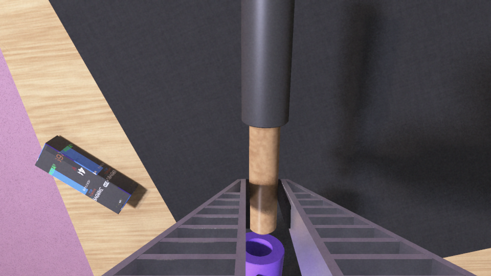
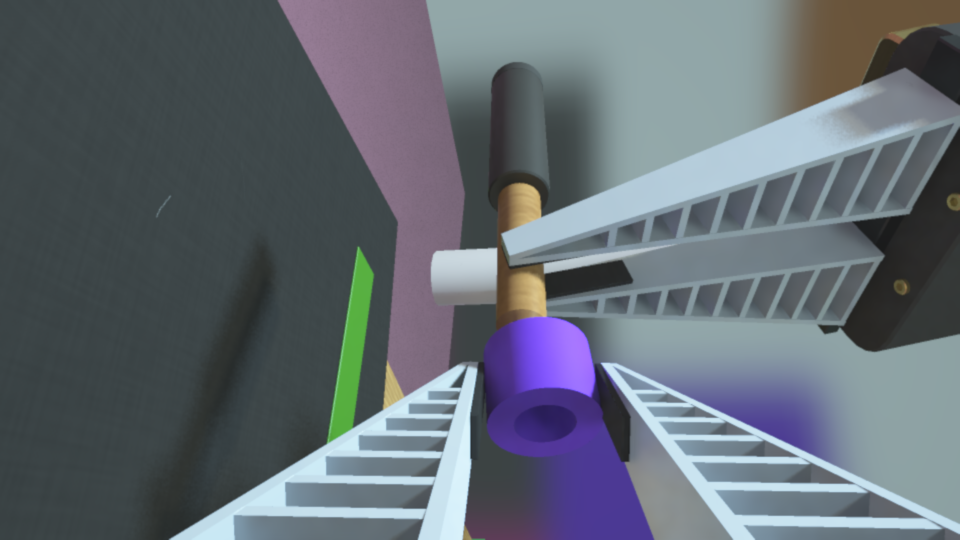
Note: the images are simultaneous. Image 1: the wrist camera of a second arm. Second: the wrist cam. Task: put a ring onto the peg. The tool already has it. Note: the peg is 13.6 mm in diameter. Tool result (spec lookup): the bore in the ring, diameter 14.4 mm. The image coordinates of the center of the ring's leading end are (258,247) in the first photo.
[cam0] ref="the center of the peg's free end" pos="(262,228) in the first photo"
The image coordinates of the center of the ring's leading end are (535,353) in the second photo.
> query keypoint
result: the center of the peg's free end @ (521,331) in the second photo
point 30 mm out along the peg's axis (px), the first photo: (261,275)
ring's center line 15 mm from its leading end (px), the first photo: (255,271)
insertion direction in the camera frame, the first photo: [0.00, -0.93, -0.37]
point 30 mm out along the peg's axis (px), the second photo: (523,432)
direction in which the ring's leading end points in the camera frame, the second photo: [-0.03, -0.66, 0.75]
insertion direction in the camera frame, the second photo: [0.03, -0.71, 0.70]
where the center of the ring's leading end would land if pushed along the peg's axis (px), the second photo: (534,326)
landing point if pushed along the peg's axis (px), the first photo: (258,233)
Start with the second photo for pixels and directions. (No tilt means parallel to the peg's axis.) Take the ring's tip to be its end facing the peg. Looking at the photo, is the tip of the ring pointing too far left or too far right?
It's pointing too far left.
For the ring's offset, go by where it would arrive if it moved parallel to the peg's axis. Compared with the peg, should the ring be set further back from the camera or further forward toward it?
Further back
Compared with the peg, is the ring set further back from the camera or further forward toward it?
Further forward
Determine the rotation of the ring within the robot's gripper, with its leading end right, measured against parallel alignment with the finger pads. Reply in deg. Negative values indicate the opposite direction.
-3.8
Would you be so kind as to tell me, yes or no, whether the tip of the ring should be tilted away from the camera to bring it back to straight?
No
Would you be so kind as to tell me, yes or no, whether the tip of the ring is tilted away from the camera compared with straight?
Yes
